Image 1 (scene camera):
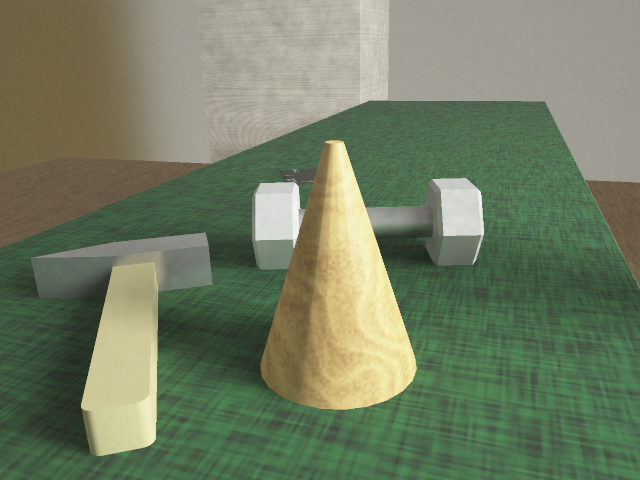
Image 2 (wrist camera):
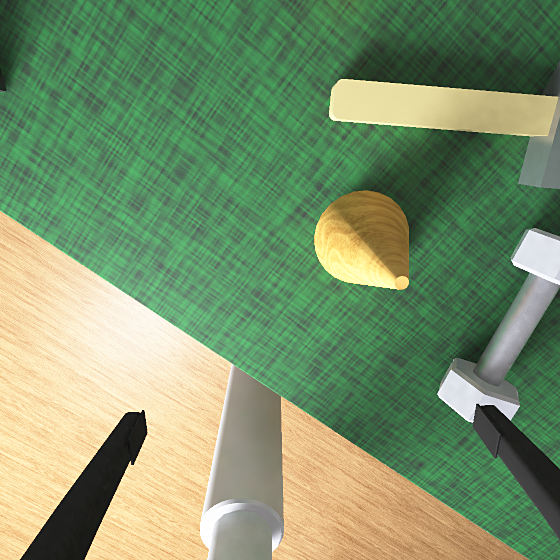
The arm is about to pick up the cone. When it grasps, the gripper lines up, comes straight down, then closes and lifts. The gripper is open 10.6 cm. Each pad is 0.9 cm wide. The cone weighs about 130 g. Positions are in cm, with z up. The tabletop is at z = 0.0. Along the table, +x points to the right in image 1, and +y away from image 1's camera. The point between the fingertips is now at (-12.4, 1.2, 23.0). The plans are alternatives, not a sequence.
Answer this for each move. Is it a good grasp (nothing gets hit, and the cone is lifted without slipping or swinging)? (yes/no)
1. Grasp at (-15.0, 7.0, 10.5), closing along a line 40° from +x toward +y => yes
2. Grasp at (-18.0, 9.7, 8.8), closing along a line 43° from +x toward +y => no
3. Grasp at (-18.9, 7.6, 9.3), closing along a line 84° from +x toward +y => no
